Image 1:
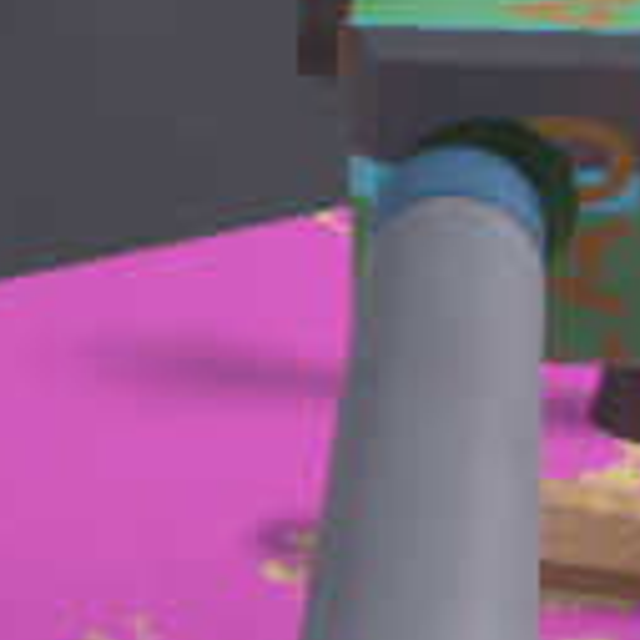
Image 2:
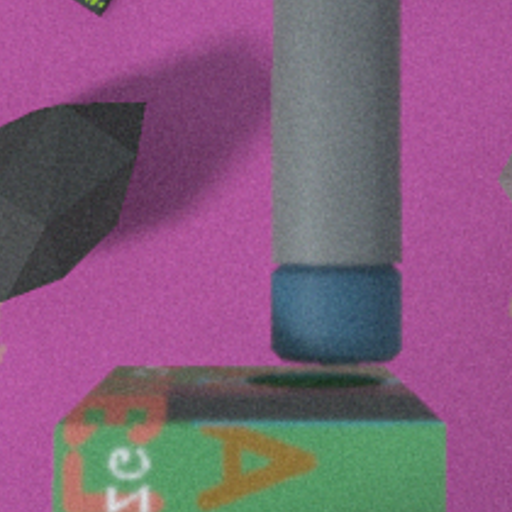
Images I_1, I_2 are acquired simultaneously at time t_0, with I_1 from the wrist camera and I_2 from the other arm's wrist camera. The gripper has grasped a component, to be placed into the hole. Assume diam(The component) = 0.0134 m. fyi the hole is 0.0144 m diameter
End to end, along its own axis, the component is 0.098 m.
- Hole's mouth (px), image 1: [486, 202]
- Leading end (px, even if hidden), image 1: [457, 221]
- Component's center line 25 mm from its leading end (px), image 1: [442, 385]
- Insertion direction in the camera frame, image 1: [0.04, -0.35, 0.94]
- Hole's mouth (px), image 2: [315, 379]
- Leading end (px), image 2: [336, 359]
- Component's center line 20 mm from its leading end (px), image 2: [336, 163]
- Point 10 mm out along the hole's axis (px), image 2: [315, 279]
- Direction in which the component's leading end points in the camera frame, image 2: [0.00, 1.00, -0.10]
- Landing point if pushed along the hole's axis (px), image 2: [336, 379]
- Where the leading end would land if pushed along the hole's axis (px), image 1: [458, 210]

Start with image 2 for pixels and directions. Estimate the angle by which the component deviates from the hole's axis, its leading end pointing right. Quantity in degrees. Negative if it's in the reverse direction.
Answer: 0

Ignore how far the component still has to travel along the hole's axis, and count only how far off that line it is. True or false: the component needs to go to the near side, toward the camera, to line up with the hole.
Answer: True

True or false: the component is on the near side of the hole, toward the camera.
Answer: False

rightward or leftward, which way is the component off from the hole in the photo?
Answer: rightward

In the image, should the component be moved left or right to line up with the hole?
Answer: Left
